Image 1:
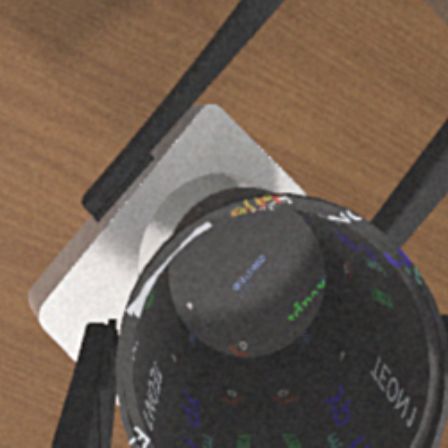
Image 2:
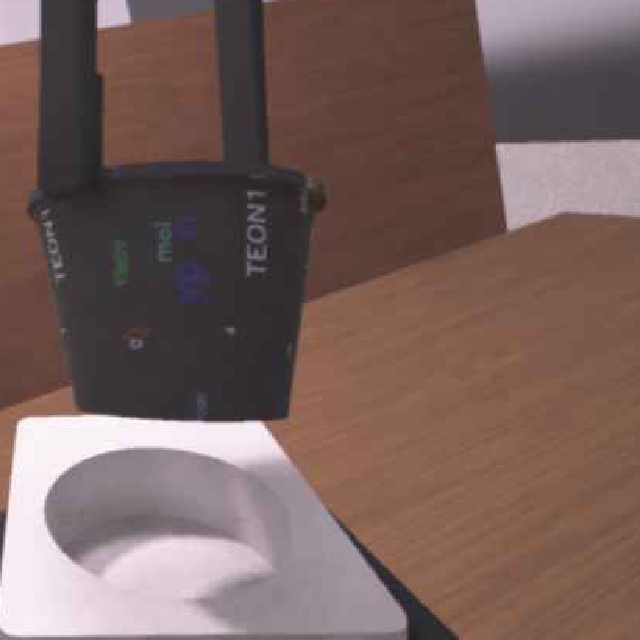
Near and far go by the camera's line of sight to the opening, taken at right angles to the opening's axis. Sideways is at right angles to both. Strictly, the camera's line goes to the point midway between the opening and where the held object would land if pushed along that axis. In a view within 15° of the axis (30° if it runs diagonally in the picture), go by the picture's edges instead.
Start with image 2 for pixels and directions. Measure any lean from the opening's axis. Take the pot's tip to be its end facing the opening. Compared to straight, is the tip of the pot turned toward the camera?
Yes
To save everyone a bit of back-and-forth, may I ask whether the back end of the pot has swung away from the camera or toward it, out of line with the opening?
Away
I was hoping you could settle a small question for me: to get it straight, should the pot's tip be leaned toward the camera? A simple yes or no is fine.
No
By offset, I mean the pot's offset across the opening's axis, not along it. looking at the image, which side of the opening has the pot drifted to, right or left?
right
